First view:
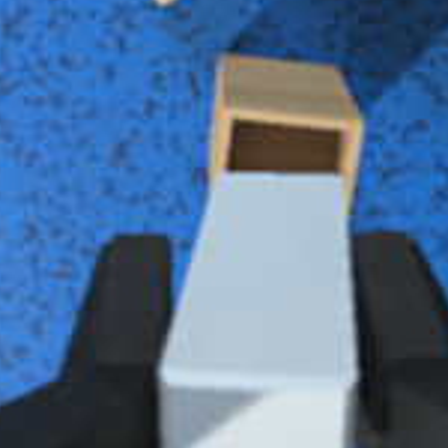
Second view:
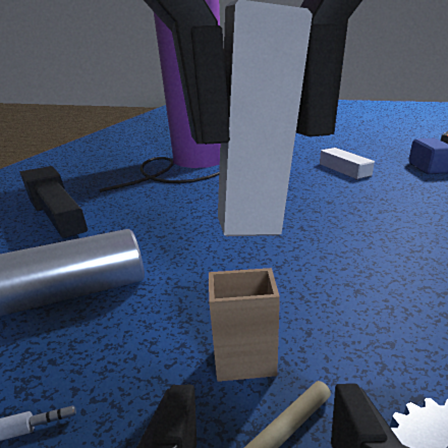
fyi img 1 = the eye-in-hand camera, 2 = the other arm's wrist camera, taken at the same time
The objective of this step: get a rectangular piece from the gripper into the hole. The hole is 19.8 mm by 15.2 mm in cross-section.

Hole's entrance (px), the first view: (286, 168)
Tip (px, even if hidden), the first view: (279, 214)
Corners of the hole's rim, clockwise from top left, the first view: (231, 117), (352, 130), (338, 216), (220, 204)
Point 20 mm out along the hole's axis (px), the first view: (296, 214)
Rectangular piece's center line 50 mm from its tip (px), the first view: (260, 402)
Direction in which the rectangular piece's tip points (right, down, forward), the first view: [0.07, -0.17, 0.98]
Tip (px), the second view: (248, 228)
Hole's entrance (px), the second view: (242, 283)
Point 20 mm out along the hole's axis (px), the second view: (240, 231)
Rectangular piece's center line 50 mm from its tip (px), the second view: (264, 38)
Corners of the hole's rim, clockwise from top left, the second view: (213, 274), (267, 270), (273, 294), (214, 298)
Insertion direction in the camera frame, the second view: [0.01, 0.82, 0.57]
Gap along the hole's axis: 21 mm
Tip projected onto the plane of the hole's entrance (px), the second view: (249, 283)
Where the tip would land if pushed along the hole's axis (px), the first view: (270, 165)
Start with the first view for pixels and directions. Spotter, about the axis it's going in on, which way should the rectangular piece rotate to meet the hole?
Clockwise
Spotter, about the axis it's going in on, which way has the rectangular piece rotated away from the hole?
Counterclockwise
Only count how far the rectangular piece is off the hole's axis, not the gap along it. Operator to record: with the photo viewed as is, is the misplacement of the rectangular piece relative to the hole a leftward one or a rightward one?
Leftward
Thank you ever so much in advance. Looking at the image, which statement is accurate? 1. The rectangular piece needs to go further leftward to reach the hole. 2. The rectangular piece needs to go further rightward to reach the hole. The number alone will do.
2
